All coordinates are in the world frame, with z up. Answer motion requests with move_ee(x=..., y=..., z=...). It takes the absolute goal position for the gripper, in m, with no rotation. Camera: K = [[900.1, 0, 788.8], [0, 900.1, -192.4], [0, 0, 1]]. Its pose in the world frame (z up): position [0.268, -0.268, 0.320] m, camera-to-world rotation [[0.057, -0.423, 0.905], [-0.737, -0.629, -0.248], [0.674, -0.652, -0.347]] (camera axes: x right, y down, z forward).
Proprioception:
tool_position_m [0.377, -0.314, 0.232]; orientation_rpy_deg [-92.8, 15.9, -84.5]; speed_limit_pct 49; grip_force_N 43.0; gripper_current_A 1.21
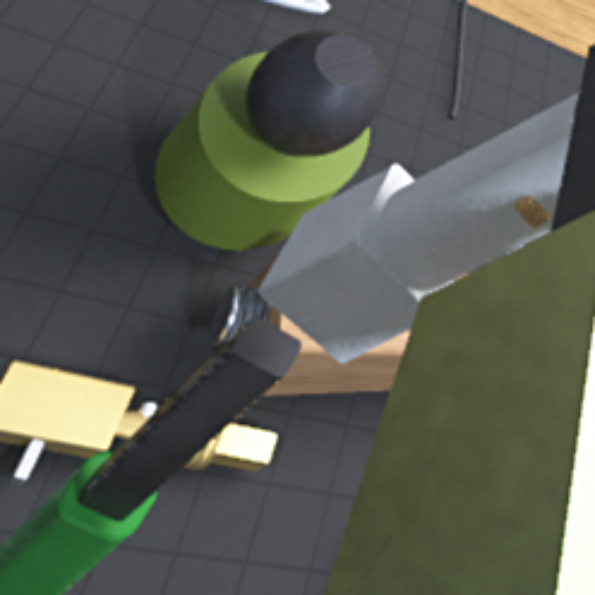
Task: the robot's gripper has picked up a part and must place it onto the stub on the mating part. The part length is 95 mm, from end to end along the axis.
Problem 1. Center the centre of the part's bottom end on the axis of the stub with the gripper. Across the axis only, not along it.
move_ee(x=0.373, y=-0.314, z=0.232)

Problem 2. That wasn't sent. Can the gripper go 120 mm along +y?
move_ee(x=0.377, y=-0.194, z=0.232)
